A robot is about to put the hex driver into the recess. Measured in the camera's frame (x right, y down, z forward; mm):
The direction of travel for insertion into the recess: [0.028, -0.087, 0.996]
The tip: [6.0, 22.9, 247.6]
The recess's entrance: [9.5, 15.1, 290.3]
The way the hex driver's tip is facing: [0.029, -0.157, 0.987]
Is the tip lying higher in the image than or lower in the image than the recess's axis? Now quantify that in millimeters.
Lower, 4.0 mm
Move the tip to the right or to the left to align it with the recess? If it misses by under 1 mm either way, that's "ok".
Right
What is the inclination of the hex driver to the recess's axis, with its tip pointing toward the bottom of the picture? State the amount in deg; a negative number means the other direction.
-4
